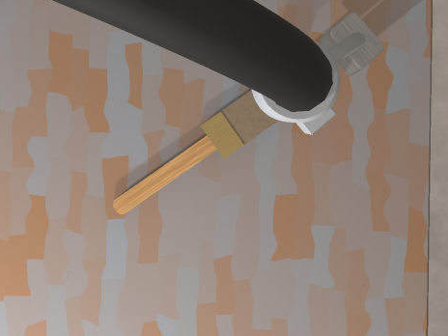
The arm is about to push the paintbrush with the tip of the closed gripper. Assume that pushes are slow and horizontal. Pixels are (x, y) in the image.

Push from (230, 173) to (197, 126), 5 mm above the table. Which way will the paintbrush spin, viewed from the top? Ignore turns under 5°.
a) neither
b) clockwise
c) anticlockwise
c
